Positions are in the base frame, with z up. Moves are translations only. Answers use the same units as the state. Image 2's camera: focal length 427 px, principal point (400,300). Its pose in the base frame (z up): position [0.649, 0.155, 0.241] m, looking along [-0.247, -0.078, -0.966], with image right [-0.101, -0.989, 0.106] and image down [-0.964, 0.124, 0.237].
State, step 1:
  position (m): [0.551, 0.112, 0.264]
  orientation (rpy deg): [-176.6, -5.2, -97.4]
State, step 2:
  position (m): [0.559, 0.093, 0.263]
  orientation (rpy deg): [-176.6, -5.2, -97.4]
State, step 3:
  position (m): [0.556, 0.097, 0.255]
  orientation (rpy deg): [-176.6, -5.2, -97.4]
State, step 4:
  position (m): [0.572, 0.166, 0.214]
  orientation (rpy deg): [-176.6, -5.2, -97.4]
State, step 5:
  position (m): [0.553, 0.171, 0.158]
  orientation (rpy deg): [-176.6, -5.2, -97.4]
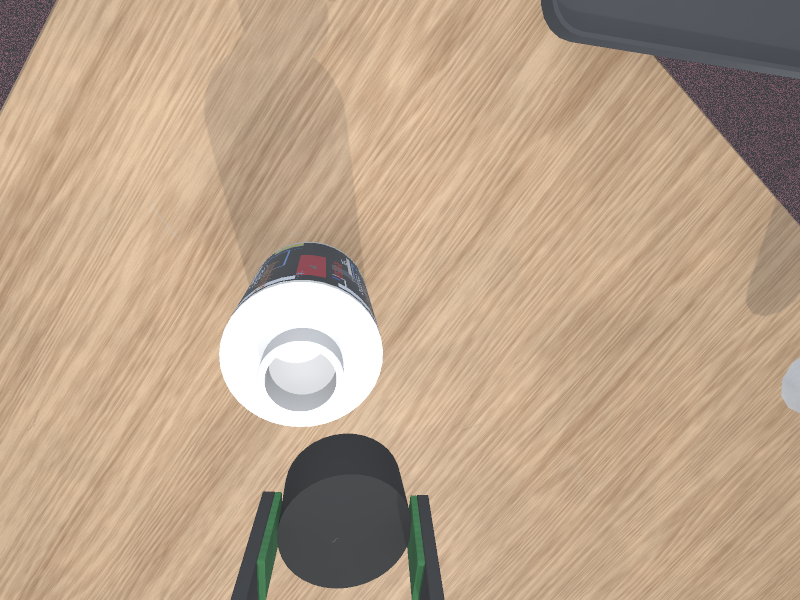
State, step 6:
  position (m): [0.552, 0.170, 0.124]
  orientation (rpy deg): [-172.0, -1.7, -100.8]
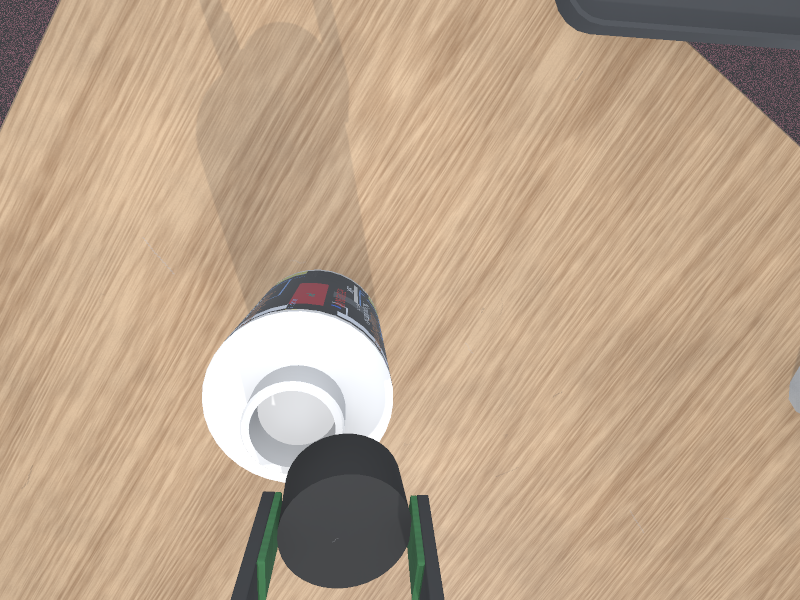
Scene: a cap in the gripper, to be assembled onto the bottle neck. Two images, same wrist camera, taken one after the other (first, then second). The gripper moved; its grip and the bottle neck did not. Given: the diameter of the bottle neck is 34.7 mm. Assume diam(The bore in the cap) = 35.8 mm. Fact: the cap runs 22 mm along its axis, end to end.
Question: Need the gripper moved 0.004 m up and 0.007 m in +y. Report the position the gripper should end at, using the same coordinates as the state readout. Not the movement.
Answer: [0.552, 0.177, 0.128]
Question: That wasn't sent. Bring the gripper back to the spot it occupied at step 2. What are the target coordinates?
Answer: [0.559, 0.093, 0.263]
